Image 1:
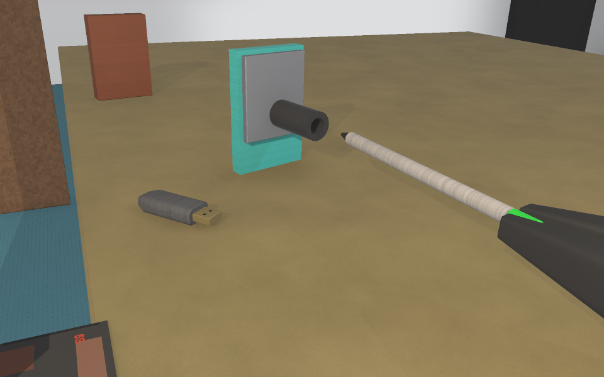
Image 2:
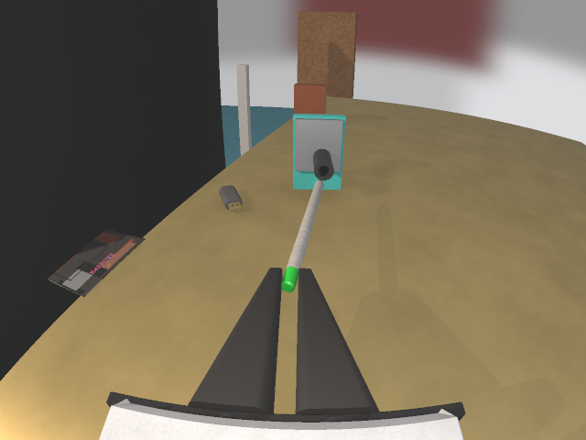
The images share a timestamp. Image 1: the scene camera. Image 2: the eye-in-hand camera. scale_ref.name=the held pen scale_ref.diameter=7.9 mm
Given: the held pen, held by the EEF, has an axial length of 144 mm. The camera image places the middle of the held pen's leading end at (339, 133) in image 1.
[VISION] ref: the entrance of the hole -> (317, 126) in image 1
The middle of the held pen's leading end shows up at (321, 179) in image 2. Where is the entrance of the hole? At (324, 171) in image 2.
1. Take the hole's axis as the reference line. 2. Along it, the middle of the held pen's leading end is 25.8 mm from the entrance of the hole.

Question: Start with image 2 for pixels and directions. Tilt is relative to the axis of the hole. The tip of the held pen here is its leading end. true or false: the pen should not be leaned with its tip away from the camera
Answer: true

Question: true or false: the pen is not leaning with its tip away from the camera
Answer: false

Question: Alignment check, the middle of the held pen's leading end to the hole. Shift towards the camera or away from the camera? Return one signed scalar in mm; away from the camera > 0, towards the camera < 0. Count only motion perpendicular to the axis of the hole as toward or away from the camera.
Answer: 3.5

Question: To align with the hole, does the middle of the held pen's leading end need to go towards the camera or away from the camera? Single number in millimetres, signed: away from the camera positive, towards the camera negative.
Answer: 3.5
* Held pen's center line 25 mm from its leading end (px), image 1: (363, 144)
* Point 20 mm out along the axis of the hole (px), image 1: (338, 133)
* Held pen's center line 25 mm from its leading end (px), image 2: (317, 190)
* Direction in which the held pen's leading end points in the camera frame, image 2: [0.18, -0.50, 0.84]
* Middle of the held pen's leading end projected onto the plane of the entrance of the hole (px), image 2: (319, 168)
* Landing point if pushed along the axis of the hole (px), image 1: (312, 123)
